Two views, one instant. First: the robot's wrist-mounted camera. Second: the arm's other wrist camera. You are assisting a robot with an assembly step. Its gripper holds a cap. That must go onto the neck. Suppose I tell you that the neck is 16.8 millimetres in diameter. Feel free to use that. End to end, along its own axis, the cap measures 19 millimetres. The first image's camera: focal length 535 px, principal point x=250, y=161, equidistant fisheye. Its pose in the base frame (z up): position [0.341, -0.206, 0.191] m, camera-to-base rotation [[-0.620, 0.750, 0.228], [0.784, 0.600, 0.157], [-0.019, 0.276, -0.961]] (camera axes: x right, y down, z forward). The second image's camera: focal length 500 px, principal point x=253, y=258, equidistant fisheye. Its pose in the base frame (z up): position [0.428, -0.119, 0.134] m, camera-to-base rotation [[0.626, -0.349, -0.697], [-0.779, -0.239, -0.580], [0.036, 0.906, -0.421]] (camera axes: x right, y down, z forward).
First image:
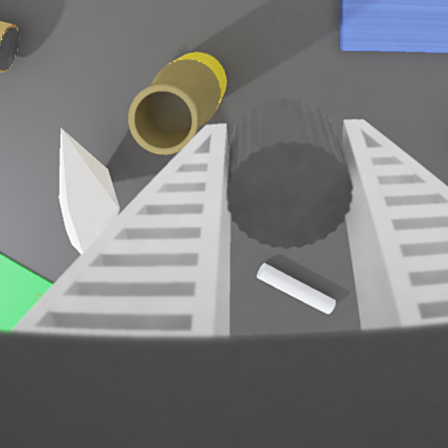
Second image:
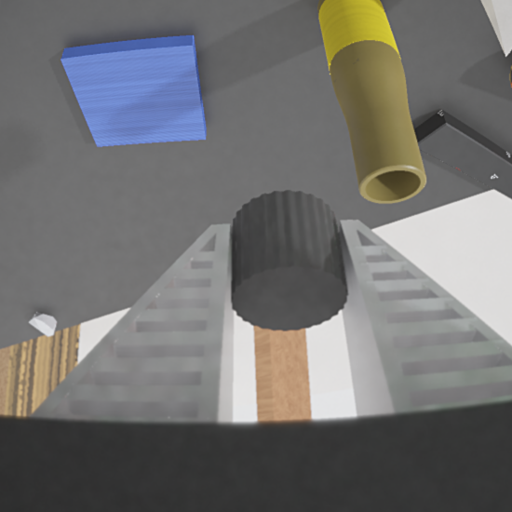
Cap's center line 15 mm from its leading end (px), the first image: x=288, y=186
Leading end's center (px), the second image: x=284, y=227
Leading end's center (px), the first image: x=284, y=148
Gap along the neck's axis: 12.6 mm

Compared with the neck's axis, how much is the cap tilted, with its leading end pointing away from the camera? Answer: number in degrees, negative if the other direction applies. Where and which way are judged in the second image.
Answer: 13
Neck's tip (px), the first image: x=162, y=120

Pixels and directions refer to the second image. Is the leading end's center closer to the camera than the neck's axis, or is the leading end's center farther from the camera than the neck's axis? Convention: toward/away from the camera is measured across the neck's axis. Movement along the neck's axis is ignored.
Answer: Closer
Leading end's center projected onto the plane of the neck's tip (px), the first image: x=281, y=134
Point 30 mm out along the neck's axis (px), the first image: x=133, y=154
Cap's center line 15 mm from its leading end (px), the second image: x=288, y=284

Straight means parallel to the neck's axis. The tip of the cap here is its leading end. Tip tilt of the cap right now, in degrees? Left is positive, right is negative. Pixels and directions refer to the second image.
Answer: +2°

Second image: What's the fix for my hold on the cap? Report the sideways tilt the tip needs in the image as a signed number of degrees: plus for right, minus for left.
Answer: 2°
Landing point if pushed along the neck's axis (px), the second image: x=280, y=179

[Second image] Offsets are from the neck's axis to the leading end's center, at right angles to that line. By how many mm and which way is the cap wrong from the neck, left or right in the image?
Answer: 26.0 mm left

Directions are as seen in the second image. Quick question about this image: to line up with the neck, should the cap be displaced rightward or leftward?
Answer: It should be displaced rightward.
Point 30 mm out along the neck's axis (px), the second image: x=414, y=303
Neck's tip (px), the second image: x=393, y=186

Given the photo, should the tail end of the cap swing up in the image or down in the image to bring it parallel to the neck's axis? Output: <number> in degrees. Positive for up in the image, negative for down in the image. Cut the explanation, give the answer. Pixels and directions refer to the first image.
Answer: 13

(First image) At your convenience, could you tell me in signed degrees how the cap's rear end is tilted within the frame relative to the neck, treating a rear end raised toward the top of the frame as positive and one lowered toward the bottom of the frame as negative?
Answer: -13°

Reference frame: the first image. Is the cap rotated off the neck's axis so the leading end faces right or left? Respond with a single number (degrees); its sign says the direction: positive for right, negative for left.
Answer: -1
